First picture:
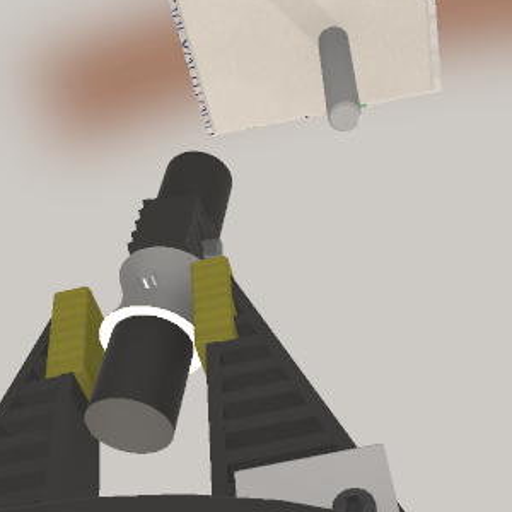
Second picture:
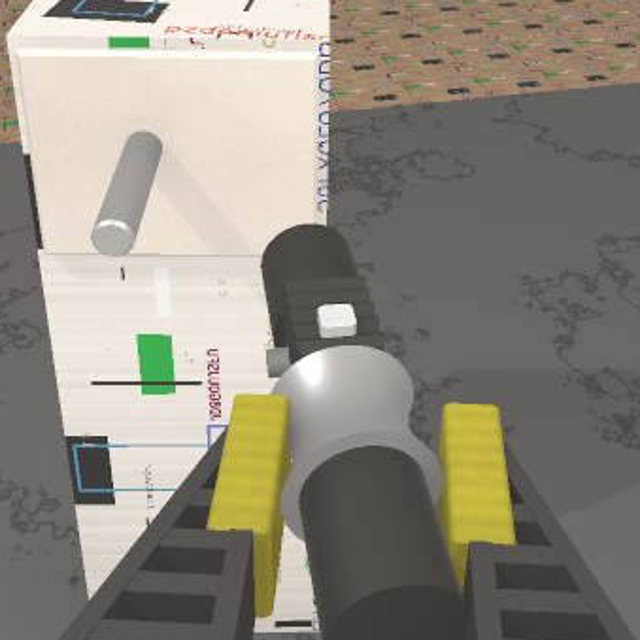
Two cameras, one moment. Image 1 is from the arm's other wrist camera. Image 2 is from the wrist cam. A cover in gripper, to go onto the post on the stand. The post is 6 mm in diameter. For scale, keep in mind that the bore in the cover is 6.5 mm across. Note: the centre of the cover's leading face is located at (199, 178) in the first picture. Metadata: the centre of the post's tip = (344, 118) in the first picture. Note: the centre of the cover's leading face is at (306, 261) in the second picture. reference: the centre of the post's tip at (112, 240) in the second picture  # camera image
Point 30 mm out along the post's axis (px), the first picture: (361, 225)
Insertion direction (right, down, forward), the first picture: [0.00, -0.73, 0.68]
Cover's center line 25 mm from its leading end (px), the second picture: (337, 389)
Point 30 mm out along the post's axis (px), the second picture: (61, 387)
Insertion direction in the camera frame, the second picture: [-0.04, -0.46, 0.89]
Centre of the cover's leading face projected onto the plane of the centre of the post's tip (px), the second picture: (307, 231)
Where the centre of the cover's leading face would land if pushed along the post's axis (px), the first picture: (200, 154)

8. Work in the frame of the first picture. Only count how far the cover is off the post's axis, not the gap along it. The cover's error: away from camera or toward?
Away from the camera.

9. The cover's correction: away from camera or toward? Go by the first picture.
Toward the camera.

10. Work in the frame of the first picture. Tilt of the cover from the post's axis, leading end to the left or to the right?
Right

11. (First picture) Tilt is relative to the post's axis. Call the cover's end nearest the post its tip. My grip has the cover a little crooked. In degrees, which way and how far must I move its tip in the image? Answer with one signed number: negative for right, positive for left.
9°

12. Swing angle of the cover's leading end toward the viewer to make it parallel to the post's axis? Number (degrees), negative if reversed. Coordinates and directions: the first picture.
-1

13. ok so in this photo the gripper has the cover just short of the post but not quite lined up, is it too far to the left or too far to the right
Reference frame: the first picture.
too far to the left

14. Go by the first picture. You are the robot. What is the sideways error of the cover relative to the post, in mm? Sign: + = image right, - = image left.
-26.4 mm

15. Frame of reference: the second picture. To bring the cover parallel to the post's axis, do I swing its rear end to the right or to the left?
Left

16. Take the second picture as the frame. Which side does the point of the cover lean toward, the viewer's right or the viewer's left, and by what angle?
The viewer's left, 9°
